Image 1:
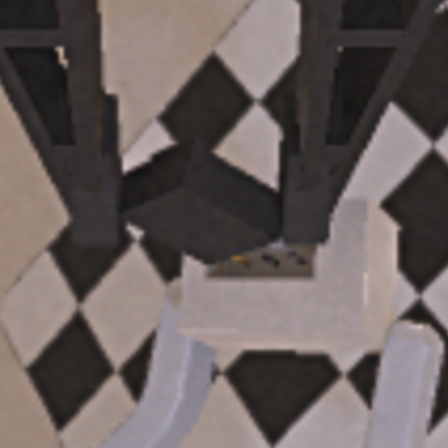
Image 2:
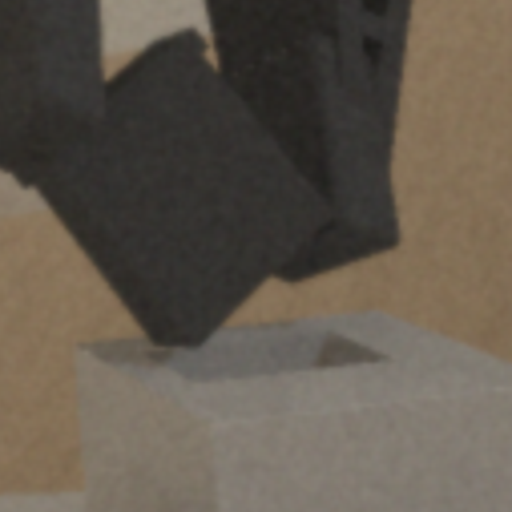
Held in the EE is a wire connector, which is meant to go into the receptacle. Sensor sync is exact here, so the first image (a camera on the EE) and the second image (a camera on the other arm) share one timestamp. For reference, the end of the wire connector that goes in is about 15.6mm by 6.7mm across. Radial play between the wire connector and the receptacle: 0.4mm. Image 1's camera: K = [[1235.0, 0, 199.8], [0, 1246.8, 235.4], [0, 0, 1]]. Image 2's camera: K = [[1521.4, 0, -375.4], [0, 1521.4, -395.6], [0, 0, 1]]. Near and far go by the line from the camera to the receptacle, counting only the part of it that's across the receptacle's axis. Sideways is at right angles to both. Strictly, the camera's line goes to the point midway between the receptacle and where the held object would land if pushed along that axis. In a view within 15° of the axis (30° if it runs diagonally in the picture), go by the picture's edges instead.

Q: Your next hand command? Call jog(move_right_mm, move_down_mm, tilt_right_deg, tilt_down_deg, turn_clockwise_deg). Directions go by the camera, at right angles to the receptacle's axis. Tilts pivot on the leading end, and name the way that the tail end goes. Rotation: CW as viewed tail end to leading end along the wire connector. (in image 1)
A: jog(-0.1, 1.7, 30, 17, 0)
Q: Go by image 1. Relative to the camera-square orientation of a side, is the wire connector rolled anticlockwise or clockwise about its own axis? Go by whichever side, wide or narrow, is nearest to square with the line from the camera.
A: Anticlockwise
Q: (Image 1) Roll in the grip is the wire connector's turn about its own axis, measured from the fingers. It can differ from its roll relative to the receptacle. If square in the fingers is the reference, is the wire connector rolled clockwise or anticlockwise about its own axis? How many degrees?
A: Clockwise, 21°
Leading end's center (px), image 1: (248, 233)
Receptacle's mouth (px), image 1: (260, 253)
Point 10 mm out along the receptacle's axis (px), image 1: (233, 236)
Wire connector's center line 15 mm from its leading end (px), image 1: (160, 184)
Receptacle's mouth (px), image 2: (266, 356)
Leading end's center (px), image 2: (245, 282)
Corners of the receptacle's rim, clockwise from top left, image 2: (140, 352), (330, 331), (396, 359), (195, 383)
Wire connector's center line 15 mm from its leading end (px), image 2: (113, 114)
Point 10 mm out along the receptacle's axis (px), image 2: (251, 214)
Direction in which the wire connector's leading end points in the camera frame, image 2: [0.59, 0.76, -0.27]
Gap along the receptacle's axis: 5 mm
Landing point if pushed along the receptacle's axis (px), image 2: (252, 349)
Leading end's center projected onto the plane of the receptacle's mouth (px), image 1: (260, 241)
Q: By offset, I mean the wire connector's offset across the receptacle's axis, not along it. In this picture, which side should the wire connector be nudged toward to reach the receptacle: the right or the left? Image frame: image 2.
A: It should be nudged toward the right.
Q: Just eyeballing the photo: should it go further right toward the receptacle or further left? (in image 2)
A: It should go further right.
